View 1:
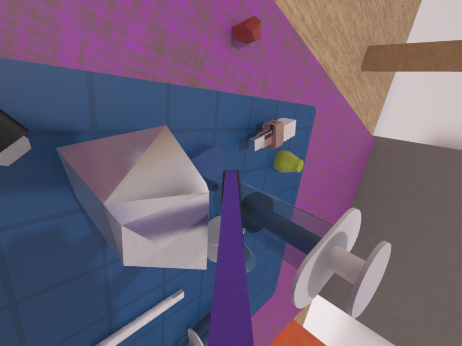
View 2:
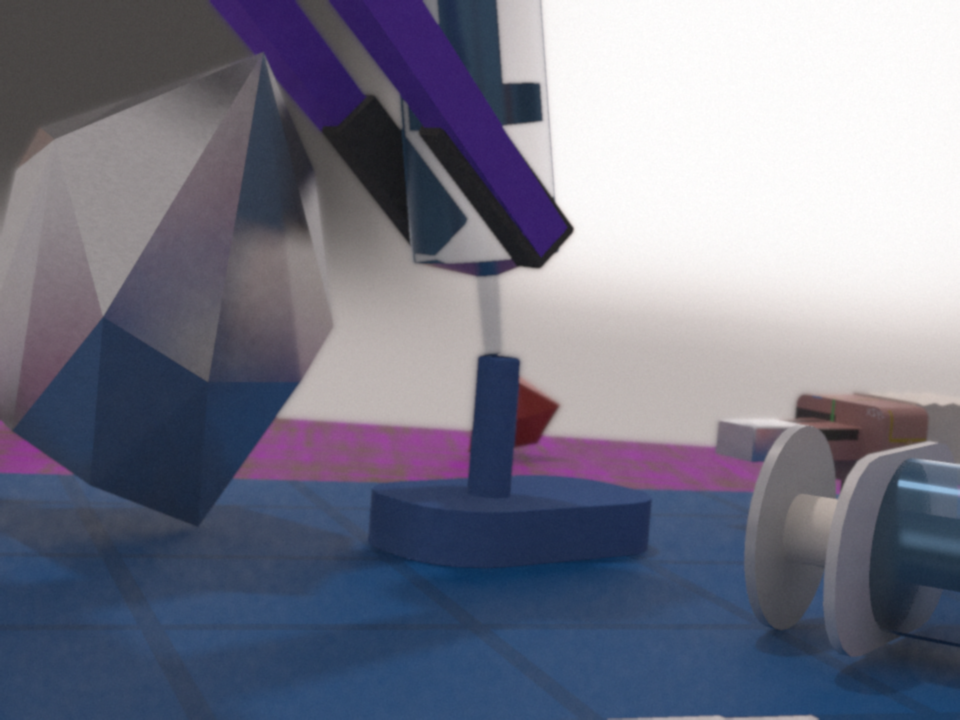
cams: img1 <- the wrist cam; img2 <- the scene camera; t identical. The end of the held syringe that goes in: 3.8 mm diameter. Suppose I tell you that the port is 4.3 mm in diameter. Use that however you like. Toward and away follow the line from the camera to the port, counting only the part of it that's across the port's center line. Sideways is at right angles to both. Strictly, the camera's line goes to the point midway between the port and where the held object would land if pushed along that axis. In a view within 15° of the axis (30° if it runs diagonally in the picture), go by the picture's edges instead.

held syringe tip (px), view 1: (214, 188)
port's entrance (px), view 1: (215, 187)
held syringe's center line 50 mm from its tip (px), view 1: (270, 220)
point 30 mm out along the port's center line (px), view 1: (249, 204)
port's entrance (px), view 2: (499, 356)
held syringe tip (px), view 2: (493, 353)
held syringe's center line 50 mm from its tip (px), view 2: (470, 42)
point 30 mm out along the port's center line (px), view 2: (513, 170)
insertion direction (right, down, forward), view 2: [-0.08, 0.99, 0.08]
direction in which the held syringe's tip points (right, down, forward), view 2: [0.07, 0.99, 0.10]
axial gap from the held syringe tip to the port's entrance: 0 mm
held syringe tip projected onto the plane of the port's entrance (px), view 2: (493, 356)
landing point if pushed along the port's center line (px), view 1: (214, 187)
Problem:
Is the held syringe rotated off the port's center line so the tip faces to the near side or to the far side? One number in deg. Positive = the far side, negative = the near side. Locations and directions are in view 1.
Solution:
8
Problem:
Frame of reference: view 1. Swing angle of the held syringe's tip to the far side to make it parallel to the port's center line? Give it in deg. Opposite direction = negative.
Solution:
-8
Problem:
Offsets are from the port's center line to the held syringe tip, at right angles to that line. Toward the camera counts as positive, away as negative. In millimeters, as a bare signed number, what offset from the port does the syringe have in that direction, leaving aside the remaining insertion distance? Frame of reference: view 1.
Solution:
1
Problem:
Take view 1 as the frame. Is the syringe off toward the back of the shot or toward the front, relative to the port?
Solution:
Toward the front
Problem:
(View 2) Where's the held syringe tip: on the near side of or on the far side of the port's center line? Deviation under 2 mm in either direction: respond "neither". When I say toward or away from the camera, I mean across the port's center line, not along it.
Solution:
neither
